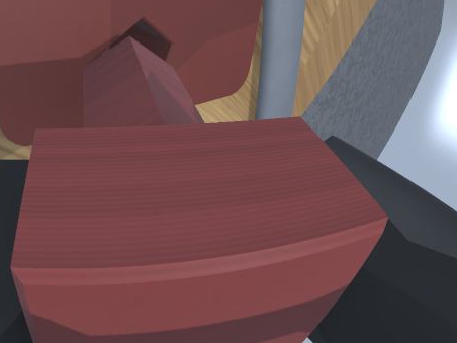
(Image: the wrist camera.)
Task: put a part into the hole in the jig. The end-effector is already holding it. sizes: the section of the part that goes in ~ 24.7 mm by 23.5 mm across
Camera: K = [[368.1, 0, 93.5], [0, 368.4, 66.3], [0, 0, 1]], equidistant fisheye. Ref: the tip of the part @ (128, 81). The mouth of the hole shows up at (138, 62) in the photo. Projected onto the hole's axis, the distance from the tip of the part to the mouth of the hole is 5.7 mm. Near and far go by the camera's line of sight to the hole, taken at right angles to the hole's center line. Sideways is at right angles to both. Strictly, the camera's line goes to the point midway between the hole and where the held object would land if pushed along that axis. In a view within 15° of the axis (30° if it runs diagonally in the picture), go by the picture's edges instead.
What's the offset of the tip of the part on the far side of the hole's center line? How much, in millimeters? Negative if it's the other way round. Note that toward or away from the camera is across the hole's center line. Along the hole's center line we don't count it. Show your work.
Leading end at (128, 81), hole at (138, 62)
Gap along the axis ≈ 5.7 mm
Pushed straight in, it lands at (117, 73)
Its miss has a component of 11.7 px toward the camera
Scale that way ≈ 2.62 px/mm
Offset = 11.7 / 2.62 = 4.5 mm
Final answer: -4.5
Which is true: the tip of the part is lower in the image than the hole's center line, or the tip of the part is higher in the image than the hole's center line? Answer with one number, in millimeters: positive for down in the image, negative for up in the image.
6.2
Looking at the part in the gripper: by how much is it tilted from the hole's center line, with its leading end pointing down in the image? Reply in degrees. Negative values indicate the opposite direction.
-15
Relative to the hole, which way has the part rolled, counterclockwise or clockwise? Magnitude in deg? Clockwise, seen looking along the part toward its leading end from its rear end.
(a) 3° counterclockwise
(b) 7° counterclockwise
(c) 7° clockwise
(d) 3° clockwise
a
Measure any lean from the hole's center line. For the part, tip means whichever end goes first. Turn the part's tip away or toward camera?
toward
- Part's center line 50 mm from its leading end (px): (162, 212)
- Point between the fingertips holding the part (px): (161, 197)
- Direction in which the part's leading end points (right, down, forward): [-0.03, -0.38, 0.92]
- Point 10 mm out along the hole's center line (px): (159, 74)
